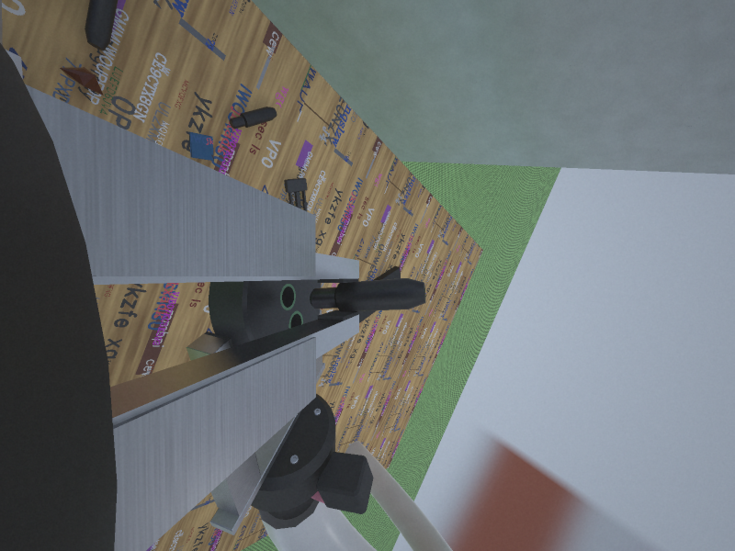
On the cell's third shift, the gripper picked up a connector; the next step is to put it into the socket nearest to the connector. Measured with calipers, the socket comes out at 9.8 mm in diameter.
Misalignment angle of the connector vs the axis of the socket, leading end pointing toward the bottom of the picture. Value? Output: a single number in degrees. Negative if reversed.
4.2

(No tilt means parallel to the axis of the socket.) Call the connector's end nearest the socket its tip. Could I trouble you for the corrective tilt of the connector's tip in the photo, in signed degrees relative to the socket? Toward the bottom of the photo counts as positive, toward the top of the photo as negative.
-4.2°

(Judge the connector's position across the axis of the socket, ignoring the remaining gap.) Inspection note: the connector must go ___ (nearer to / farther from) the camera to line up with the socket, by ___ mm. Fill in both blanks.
Nearer to, 2.9 mm
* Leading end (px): [313, 298]
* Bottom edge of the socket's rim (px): [287, 307]
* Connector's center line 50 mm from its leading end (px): [422, 292]
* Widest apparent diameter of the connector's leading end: 14 px
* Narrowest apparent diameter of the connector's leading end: 6 px
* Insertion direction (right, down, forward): [-0.95, 0.00, 0.30]
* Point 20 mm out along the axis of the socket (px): [327, 297]
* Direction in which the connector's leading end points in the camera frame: [-0.96, 0.07, 0.26]
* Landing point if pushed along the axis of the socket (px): [291, 298]
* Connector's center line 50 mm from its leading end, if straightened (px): [422, 301]
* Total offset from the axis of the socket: 2.9 mm
